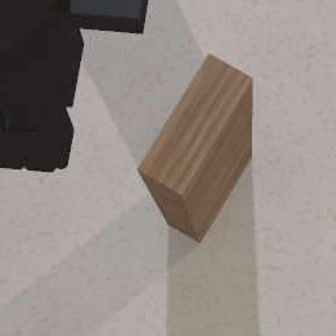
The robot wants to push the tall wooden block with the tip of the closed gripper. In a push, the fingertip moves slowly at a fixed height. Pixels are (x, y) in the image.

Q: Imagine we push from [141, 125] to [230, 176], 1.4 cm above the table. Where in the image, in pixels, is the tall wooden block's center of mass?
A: [203, 162]

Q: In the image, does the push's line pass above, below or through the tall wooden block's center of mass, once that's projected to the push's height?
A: Above it

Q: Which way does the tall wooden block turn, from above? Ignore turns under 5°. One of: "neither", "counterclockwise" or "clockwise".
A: clockwise
